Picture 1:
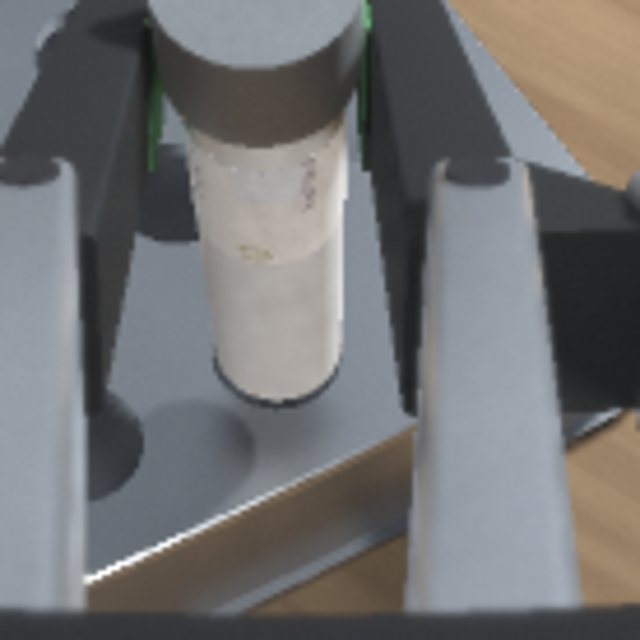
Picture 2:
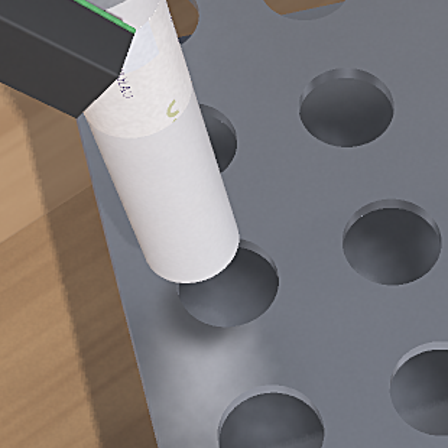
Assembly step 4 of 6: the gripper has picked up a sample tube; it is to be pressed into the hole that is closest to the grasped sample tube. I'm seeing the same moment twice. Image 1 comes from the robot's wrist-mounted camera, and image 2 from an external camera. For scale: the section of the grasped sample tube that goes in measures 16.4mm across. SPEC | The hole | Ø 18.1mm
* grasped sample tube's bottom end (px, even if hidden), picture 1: (278, 345)
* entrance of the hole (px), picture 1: (277, 351)
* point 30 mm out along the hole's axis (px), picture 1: (277, 235)
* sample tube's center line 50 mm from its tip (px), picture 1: (266, 162)
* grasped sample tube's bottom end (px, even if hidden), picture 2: (192, 245)
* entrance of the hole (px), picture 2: (227, 281)
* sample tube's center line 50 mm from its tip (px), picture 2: (123, 57)
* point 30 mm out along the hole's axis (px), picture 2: (213, 192)
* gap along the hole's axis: 11 mm
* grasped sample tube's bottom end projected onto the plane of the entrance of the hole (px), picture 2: (198, 276)
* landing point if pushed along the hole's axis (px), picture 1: (278, 385)
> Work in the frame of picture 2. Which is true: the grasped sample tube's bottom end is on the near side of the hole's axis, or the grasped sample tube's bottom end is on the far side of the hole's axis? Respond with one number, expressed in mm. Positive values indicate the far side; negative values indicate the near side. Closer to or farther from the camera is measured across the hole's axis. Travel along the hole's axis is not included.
2
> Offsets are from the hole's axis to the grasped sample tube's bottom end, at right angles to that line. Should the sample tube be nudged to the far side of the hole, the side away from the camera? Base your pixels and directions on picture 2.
No
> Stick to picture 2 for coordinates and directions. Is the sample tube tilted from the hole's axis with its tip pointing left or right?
right
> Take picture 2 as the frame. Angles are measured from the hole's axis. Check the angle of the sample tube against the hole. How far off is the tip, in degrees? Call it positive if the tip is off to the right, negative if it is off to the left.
+5°
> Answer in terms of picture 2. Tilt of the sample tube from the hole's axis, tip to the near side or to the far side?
near side
